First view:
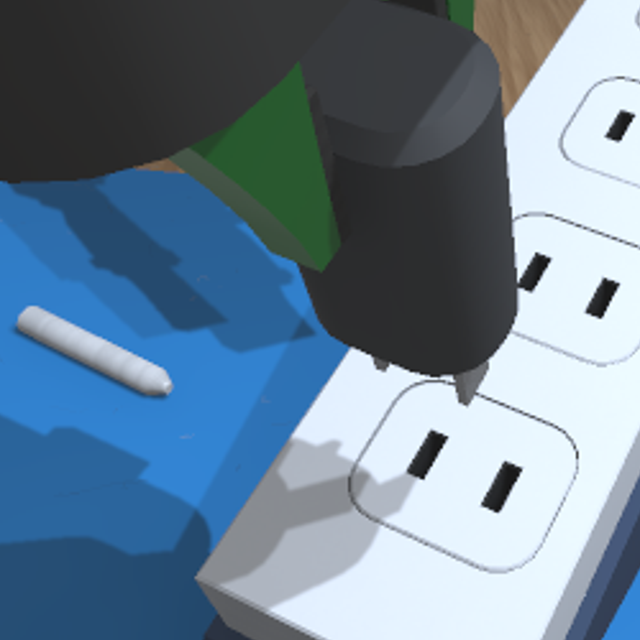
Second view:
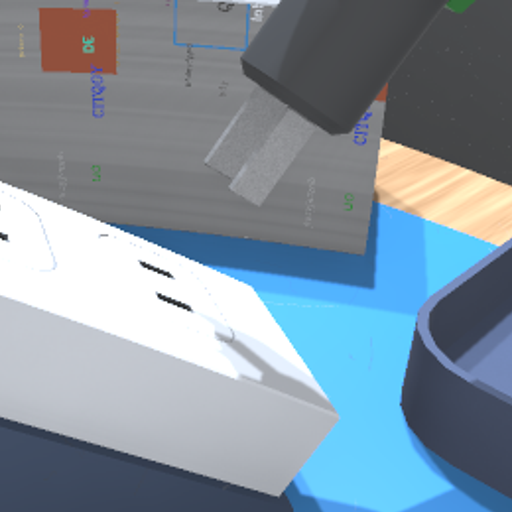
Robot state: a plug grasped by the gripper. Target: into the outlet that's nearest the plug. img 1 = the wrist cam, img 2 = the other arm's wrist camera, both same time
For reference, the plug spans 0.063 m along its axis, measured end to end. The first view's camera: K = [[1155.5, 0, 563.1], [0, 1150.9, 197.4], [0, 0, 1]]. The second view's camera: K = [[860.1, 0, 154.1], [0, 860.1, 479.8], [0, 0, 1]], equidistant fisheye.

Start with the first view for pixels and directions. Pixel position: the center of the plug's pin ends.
(432, 369)
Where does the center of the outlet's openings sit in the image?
(464, 470)
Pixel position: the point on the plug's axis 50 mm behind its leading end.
(381, 144)
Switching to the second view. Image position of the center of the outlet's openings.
(165, 285)
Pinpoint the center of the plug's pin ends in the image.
(229, 184)
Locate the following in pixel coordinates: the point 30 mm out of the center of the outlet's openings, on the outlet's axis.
(250, 151)
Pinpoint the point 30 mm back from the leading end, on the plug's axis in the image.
(328, 46)
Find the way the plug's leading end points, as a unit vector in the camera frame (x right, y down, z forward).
[-0.54, 0.72, 0.44]
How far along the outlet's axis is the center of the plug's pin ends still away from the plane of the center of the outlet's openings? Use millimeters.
23.7 mm
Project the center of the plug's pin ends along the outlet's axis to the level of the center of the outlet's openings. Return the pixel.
(161, 292)
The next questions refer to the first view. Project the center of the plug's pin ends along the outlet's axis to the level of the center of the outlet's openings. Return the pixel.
(447, 449)
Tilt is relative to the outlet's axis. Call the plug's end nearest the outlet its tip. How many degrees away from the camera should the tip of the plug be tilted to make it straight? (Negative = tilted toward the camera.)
-4°
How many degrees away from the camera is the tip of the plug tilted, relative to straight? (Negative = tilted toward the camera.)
4°
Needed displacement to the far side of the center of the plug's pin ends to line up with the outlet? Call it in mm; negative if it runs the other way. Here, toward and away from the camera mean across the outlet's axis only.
-4.0
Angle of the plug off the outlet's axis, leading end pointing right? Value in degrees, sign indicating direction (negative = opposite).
1
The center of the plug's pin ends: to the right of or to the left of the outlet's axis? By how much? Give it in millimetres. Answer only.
Left, 1.9 mm
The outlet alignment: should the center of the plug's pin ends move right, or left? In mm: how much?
Right, 1.9 mm
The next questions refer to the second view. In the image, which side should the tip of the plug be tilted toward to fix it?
Right
